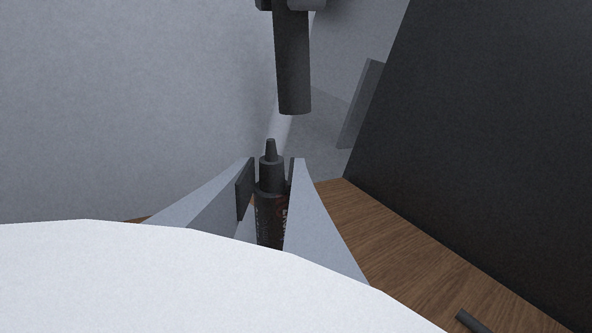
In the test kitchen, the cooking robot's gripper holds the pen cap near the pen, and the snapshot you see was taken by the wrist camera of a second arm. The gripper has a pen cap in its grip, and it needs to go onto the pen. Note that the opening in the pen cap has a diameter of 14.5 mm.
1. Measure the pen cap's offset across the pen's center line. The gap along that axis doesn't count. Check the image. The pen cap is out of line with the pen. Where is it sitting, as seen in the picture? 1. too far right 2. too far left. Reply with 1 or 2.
1
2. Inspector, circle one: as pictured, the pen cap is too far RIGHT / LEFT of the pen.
Right
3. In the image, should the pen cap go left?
Yes
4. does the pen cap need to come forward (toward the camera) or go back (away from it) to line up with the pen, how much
forward, 15 mm
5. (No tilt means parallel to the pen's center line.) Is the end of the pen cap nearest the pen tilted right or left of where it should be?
right
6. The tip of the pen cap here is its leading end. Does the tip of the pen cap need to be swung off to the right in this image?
No.
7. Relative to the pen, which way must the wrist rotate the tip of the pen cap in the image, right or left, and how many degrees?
Left, 3 degrees
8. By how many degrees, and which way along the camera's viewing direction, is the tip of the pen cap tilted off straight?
6° toward the camera
